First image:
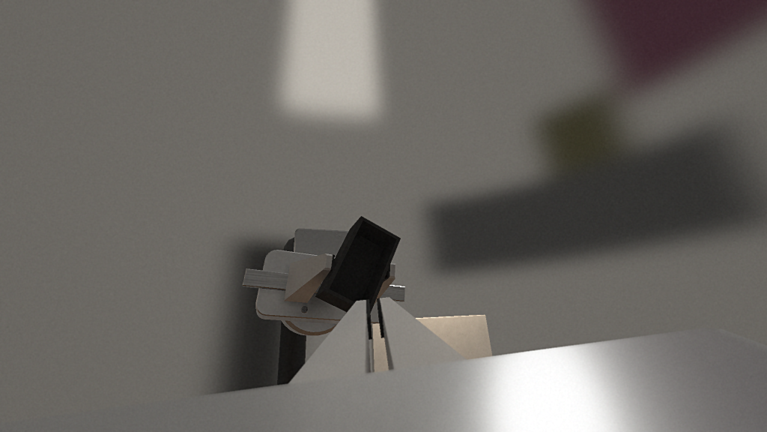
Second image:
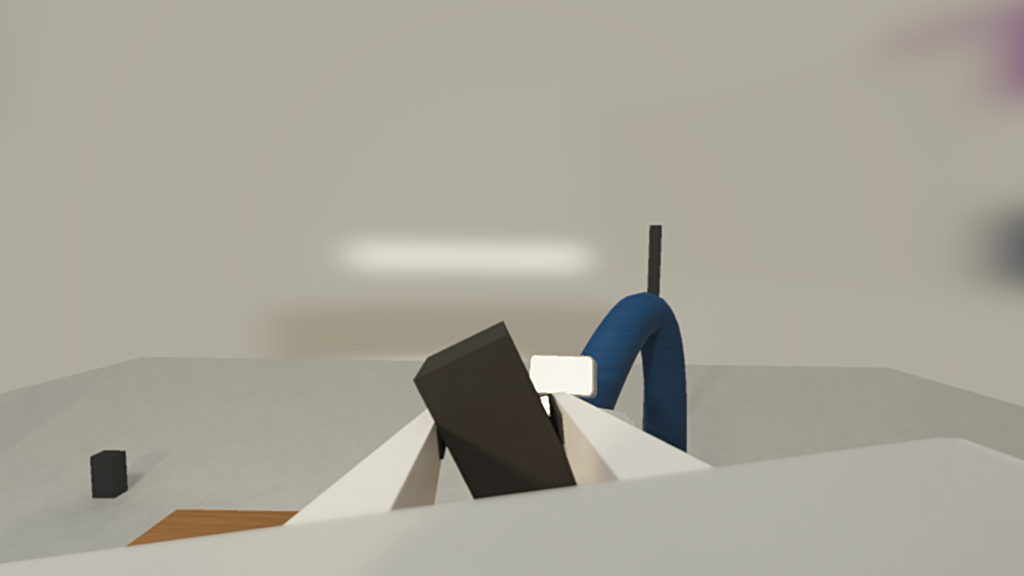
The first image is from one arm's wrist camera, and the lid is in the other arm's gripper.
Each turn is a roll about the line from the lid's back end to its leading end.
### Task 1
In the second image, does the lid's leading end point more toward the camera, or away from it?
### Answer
away
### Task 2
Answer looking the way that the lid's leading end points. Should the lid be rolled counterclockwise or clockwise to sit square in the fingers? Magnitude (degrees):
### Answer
20.3 deg clockwise
